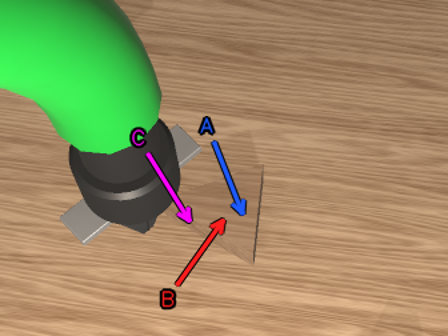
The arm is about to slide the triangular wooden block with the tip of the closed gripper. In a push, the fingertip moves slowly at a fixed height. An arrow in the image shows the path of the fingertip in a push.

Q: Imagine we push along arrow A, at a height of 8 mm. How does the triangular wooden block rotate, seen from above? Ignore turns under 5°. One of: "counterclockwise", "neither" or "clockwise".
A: clockwise
